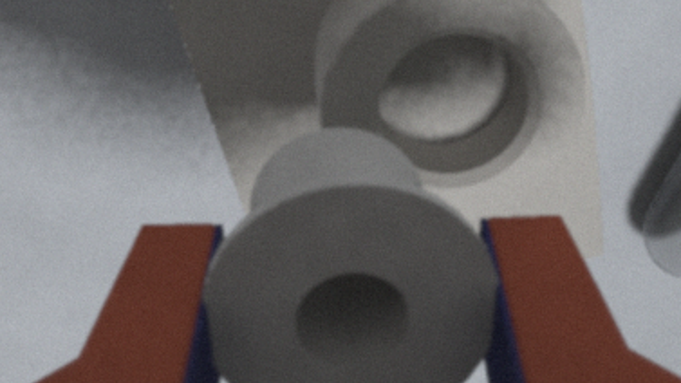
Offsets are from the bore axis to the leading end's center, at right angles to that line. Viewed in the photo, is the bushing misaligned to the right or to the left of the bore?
Left

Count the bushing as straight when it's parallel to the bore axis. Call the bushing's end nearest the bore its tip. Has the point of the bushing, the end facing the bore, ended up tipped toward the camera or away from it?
Away from it

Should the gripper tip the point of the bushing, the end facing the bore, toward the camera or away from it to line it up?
Toward the camera
